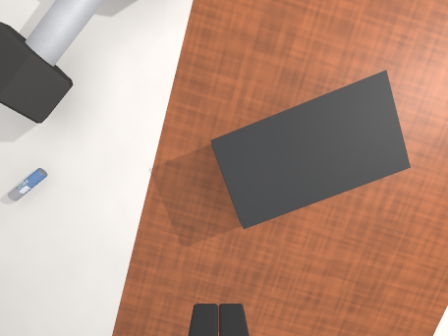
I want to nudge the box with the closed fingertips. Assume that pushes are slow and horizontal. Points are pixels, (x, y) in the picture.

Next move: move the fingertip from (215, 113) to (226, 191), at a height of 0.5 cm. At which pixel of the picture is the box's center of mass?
(301, 156)

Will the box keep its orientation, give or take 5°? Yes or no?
No
